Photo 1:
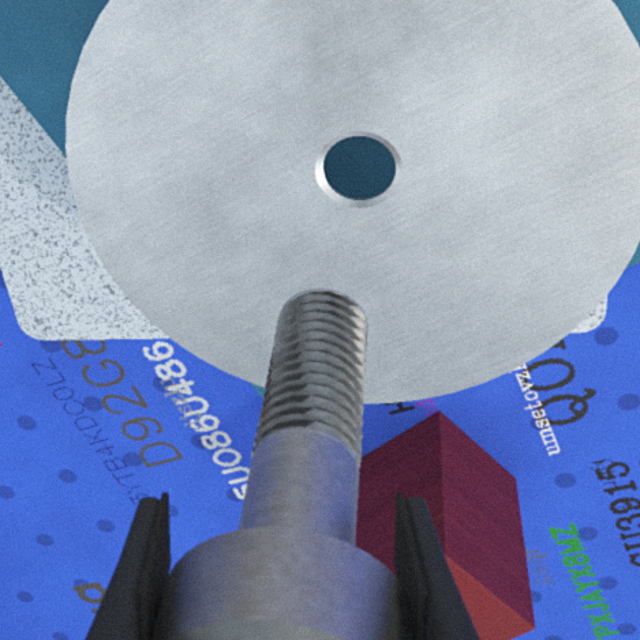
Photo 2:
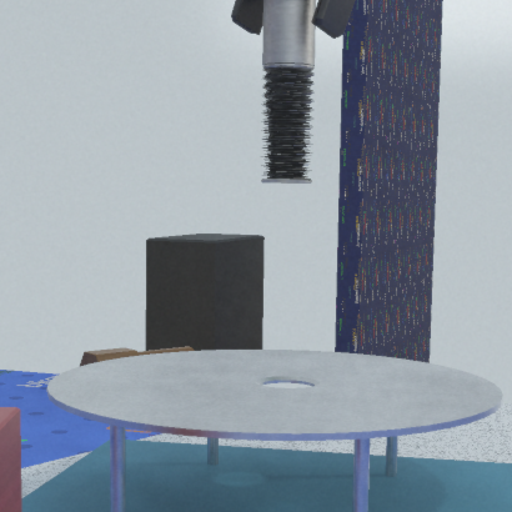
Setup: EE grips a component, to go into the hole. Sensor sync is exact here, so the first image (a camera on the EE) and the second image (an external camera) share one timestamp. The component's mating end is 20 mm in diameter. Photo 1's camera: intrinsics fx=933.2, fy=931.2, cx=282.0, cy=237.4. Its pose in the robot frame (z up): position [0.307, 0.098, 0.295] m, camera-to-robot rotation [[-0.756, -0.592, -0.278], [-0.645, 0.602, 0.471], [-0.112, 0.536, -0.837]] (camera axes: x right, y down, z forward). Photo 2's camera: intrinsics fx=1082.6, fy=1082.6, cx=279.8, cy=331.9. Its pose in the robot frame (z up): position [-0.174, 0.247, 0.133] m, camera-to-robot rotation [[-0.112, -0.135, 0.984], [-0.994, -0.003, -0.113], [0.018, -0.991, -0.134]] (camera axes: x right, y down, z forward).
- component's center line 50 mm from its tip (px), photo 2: (288, 46)
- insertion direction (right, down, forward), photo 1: [0.11, -0.54, 0.84]
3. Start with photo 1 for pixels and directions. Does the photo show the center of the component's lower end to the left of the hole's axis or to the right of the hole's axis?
left
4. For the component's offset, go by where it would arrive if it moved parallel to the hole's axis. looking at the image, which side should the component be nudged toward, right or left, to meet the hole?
right
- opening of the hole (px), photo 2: (287, 382)
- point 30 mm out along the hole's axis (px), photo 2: (288, 303)
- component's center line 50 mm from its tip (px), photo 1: (301, 499)
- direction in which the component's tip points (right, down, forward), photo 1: [0.11, -0.54, 0.84]
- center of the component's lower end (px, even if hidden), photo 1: (322, 322)
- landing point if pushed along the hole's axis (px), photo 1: (342, 162)
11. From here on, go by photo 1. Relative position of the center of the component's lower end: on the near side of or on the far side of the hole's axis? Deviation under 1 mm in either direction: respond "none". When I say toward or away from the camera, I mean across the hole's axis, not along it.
near side
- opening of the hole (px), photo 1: (359, 170)
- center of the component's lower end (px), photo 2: (286, 183)
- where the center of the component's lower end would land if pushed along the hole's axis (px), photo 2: (282, 379)
